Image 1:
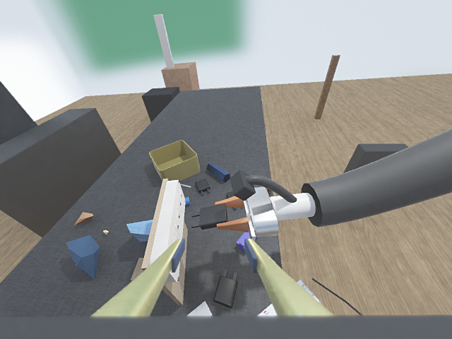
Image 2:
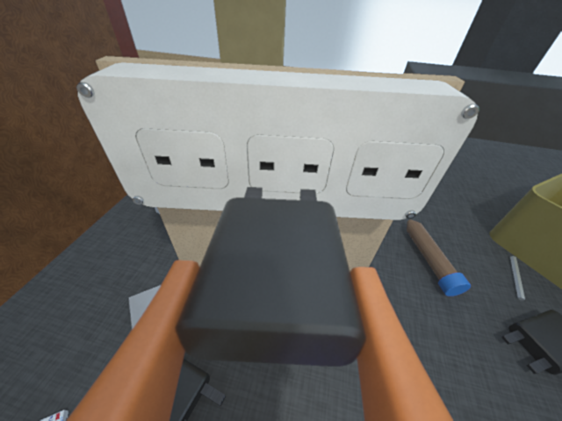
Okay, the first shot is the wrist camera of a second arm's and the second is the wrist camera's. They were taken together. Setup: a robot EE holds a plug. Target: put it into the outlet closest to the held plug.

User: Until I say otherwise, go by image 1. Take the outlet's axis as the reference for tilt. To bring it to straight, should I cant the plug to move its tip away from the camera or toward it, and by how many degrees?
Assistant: Tip toward the camera, 7°
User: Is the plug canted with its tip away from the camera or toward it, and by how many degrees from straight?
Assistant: Tip away from the camera, 7°
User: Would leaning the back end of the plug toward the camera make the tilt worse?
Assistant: Yes
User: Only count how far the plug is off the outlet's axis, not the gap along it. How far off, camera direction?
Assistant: 4.8 mm too close to the camera.
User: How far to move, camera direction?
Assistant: 4.8 mm away from the camera.
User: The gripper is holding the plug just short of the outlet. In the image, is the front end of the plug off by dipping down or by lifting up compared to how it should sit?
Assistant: down
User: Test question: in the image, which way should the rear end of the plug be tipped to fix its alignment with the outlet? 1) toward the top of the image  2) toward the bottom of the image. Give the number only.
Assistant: 2
